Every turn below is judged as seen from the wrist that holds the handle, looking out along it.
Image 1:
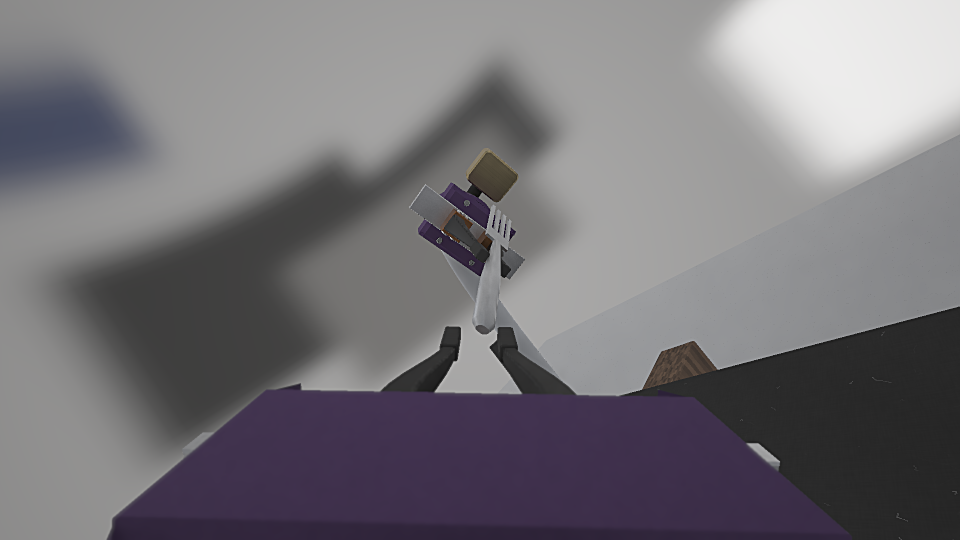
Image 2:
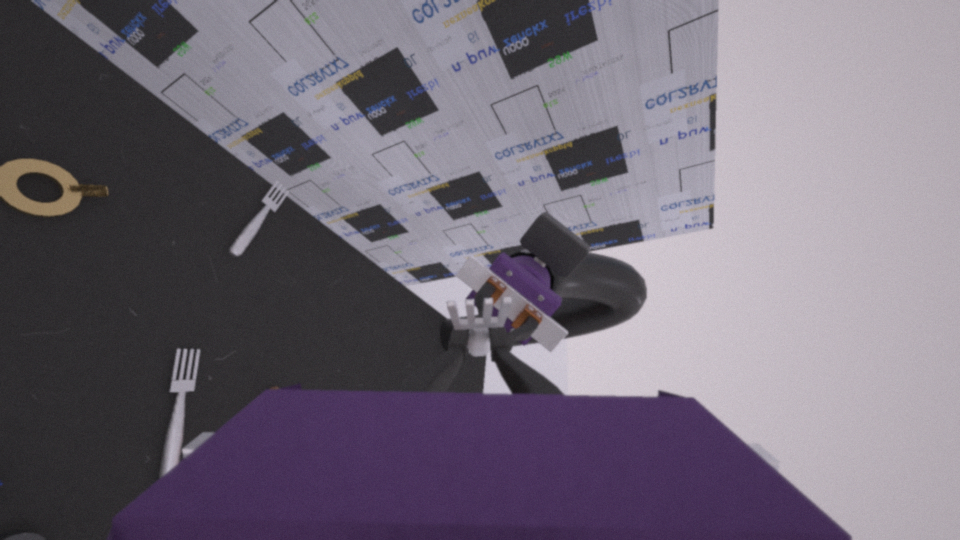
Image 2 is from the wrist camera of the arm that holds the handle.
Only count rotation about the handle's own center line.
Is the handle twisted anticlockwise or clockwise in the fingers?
Anticlockwise
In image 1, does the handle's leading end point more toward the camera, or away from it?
Toward
